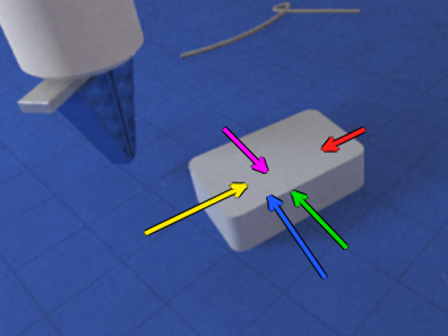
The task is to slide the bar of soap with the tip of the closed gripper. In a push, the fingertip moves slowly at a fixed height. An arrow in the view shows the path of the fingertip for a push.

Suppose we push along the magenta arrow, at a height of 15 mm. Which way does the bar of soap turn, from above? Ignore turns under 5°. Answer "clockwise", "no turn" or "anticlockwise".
anticlockwise
